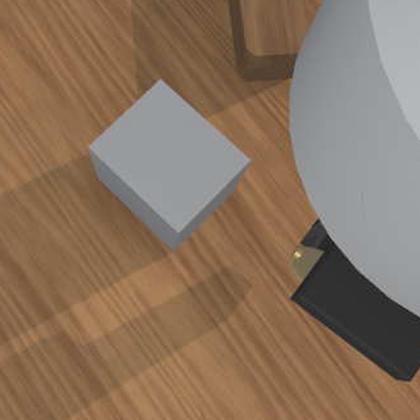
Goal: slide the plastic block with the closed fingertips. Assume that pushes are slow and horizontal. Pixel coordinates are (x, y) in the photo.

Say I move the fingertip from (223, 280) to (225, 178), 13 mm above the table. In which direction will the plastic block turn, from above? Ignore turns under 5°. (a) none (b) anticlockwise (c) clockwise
b

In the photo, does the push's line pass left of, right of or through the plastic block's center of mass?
Right of it

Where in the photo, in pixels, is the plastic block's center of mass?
(167, 170)

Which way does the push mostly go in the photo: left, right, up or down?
up
